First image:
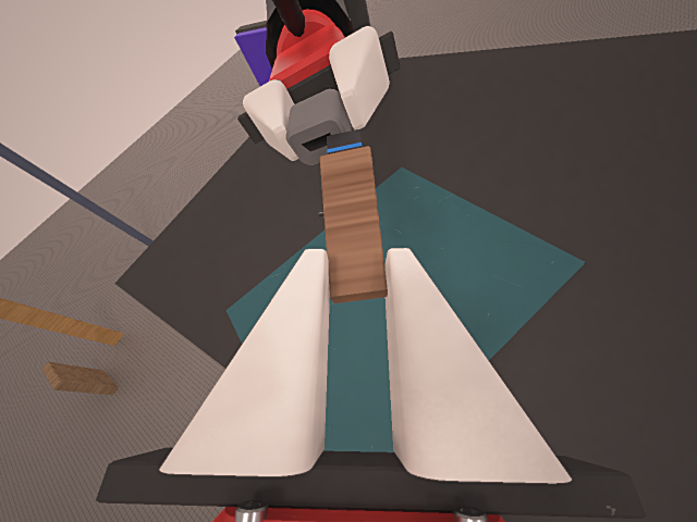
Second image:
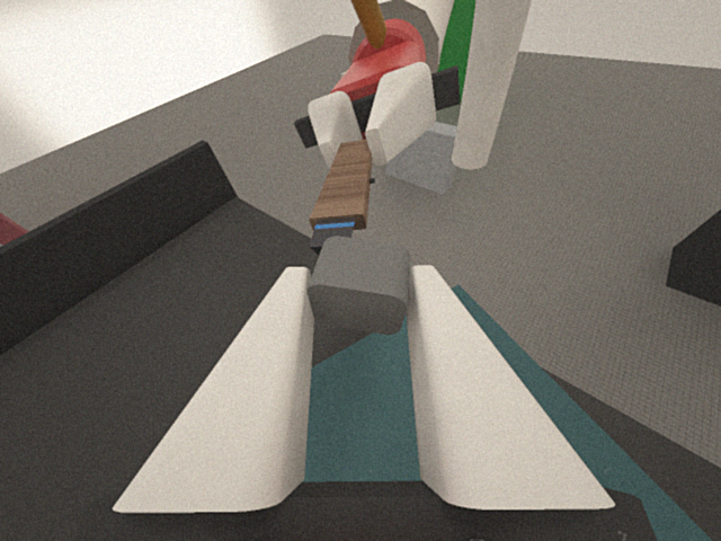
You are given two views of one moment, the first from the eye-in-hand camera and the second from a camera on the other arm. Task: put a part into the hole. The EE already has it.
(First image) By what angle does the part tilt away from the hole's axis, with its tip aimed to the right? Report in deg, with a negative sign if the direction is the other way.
-3
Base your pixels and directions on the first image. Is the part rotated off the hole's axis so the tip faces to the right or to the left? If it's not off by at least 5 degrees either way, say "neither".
neither
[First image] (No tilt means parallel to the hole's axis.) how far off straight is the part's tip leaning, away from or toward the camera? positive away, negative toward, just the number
+2°
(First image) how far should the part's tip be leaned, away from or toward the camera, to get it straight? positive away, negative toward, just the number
-2°
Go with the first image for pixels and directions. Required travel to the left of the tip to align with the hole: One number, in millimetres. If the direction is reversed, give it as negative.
10.4
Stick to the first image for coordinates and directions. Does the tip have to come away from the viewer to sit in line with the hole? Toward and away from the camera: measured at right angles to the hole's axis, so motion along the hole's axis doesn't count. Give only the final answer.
Yes
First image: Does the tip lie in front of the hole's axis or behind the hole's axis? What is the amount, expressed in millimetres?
In front, 4.7 mm
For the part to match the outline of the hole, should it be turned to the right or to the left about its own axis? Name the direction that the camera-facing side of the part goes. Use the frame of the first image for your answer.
Left
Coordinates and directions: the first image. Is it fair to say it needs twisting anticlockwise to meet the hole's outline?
Yes
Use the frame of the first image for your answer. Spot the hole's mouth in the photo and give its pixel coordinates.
x=318, y=143
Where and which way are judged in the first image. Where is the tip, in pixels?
x=343, y=137
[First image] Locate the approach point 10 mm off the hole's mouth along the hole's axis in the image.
x=317, y=159
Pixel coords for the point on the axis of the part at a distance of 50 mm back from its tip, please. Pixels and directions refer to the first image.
x=353, y=240
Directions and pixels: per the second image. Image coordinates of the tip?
x=331, y=250
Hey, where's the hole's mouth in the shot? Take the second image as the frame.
x=366, y=258
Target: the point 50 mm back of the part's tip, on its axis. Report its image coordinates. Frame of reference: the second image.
x=351, y=166
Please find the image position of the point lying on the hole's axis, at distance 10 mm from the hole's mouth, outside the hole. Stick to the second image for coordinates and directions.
x=371, y=235
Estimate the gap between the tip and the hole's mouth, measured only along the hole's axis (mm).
1.6 mm
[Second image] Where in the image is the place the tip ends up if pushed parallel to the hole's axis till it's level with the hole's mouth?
x=329, y=254
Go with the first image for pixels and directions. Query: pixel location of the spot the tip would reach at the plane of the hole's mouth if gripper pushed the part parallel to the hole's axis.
x=343, y=134
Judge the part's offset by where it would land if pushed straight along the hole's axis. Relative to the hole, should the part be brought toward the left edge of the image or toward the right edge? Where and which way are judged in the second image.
It should be brought toward the right edge.
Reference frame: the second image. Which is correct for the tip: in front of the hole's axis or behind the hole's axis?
Behind
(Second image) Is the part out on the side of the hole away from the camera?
Yes
